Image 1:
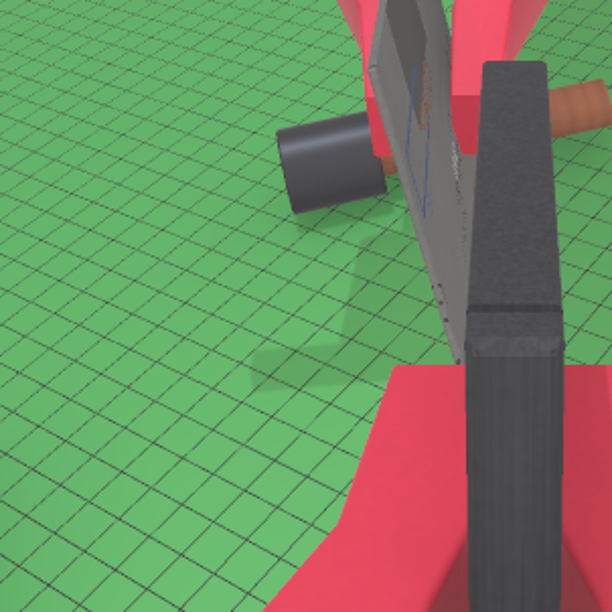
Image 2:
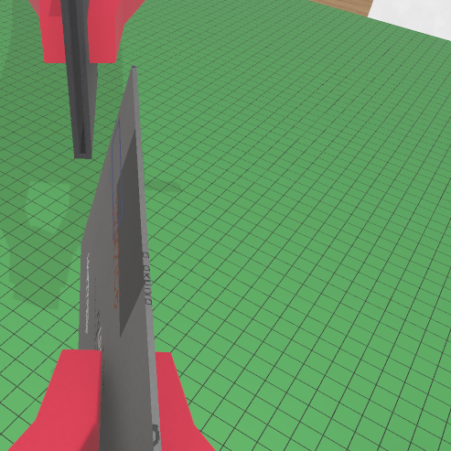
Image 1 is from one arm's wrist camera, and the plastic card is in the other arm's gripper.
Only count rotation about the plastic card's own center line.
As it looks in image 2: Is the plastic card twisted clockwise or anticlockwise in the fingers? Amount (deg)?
12° clockwise
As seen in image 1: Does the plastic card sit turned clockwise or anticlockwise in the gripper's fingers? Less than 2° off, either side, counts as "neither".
anticlockwise
